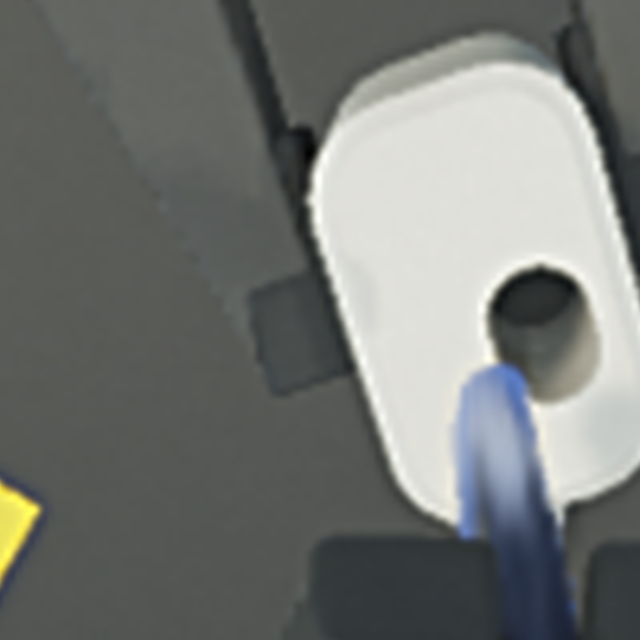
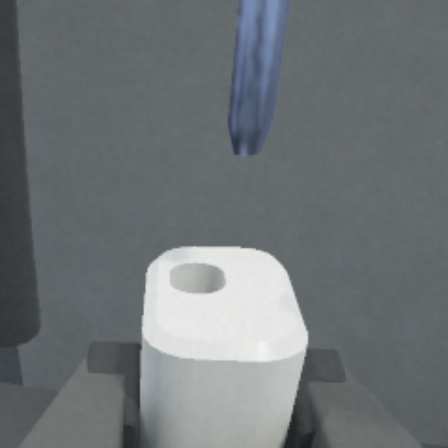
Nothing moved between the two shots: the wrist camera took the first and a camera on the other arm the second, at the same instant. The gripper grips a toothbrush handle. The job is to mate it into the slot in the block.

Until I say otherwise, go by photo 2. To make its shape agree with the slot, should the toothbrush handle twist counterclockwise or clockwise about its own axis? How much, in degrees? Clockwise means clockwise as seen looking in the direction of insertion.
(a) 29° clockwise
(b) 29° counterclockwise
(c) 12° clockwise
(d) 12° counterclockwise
b

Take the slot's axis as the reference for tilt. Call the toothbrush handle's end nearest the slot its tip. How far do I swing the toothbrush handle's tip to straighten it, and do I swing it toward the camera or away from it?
3°, away from the camera

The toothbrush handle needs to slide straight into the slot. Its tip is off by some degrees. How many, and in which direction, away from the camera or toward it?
3 degrees, toward the camera.

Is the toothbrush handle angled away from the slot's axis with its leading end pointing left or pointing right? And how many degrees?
Right, 1°

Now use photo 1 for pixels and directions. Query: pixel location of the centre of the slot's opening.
[543, 335]

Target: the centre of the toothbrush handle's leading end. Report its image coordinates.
[486, 403]

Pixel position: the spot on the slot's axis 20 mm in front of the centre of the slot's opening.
[556, 386]

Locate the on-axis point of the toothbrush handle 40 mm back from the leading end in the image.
[517, 589]

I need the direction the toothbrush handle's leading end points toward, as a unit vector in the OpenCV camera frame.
[0.08, -0.46, 0.89]

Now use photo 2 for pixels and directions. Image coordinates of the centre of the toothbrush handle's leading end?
[247, 152]

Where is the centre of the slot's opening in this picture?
[197, 277]

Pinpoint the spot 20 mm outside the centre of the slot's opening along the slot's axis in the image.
[209, 143]

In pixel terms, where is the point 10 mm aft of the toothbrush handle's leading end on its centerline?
[257, 69]

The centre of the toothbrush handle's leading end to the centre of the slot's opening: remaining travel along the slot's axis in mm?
18.9 mm

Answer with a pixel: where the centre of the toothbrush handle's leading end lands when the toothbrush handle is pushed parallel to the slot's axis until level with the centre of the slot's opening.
[231, 279]

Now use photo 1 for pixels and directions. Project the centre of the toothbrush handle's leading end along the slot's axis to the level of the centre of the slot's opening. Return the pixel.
[481, 353]
